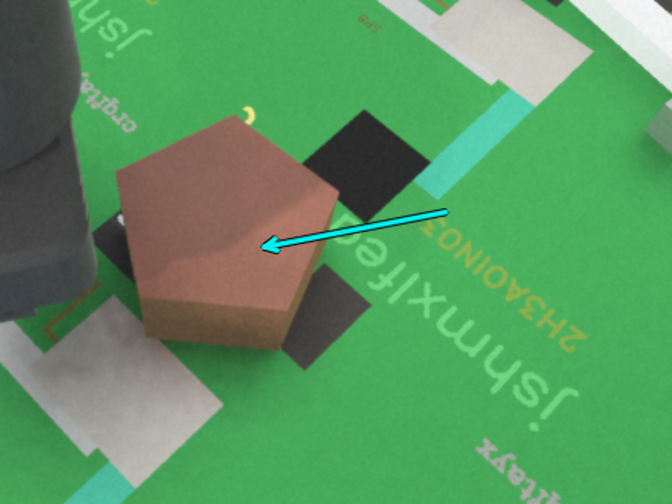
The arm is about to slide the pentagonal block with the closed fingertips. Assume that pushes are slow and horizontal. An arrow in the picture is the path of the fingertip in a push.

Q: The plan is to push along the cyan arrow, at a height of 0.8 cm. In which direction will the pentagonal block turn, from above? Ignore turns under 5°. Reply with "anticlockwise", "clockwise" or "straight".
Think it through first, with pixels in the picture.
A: The push goes from (445, 212) to (264, 246).
In the picture, it goes mostly left.
The center of mass is at (222, 238). Projected to the push's height, it's at (221, 252).
The push's line passes through the center of mass.
Pushing left, through the center of mass, slides it with almost no turn.
Answer: straight
